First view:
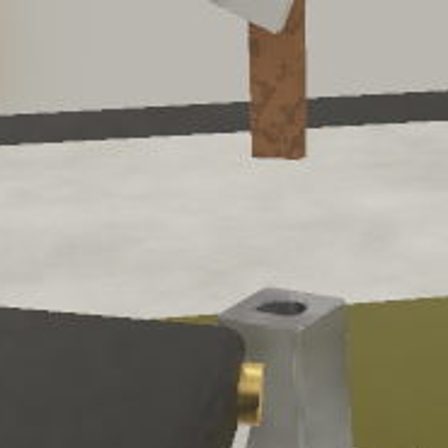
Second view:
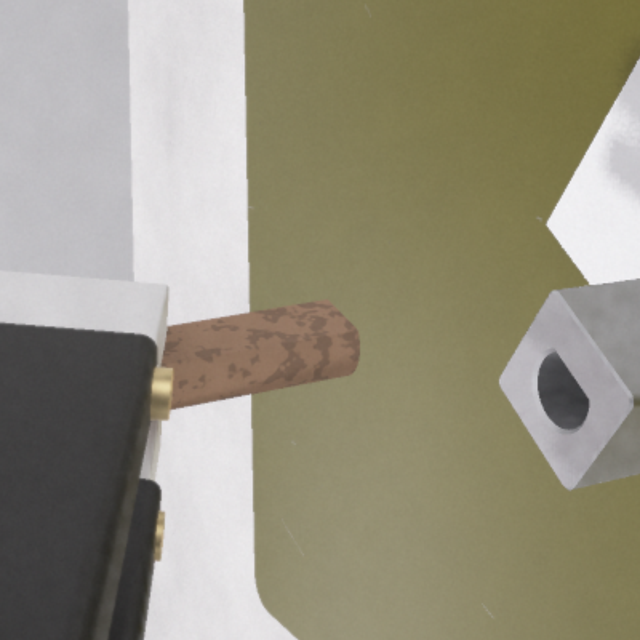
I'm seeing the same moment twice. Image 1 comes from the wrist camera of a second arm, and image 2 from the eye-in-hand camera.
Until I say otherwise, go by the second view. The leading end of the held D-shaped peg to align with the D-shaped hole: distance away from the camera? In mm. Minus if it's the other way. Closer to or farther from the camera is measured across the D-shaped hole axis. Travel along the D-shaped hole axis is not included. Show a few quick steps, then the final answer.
The second view: tip at (340, 335), D-shaped hole at (559, 391)
The first view: tip at (279, 155), D-shaped hole at (280, 307)
Let g be the gap along the axis, d the offset away from the second view's camera, and s the offset downward in the second view
s ≈ -12.8 mm
In the second view it looks 26.5 mm out along the axis: 0.78 g + 0.62 d + 0.03 s = 26.5
In the first view it looks 2.1 mm across the axis (right is positive): 0.94 d - 0.35 s = 2.1
Solving: g = 36.5 mm, d = -2.5 mm
=> 2.5
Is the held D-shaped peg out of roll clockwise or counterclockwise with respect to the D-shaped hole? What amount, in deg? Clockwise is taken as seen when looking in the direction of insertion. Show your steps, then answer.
Across its tip, its midline runs from (338, 362) to (343, 306)
Matched to the D-shaped hole, that would run from (333, 355) to (348, 313)
So it's rolled about 21° counterclockwise
=> 21° counterclockwise
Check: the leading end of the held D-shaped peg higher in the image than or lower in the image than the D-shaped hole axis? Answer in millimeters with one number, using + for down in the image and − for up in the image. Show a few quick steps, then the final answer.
Tip at (340, 335), D-shaped hole at (559, 391)
Gap along the axis ≈ 36.4 mm
Pushed straight in, it lands at (555, 303)
Its miss has a component of 87.2 px up in the image
Scale that way ≈ 6.8 px/mm
Offset = 87.2 / 6.8 = 12.8 mm
=> -12.8
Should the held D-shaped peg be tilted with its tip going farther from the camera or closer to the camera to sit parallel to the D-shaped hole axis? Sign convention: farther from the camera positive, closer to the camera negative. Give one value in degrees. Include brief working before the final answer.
If it were straight, the held D-shaped peg would be seen about 61° from end-on
It's seen about 65° from end-on
Its rear end leans 65 - 61 = 4° farther from the camera, so its tip points closer to the camera
=> 4
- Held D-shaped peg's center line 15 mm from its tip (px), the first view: (277, 76)
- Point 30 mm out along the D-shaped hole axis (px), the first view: (270, 172)
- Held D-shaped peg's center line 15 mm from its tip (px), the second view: (236, 353)
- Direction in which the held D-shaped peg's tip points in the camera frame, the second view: [0.91, -0.15, 0.38]
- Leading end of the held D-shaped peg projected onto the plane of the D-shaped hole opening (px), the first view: (291, 327)
